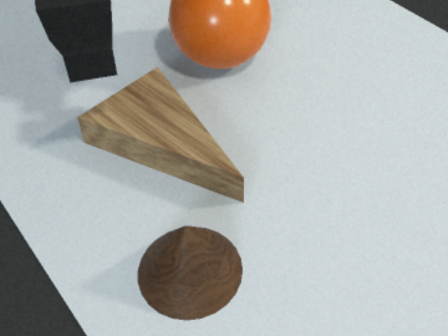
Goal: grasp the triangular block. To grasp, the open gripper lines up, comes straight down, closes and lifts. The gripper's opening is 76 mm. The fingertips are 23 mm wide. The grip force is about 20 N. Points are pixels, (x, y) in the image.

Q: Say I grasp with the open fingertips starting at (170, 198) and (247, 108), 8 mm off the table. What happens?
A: It's held firmly, and lifts cleanly.
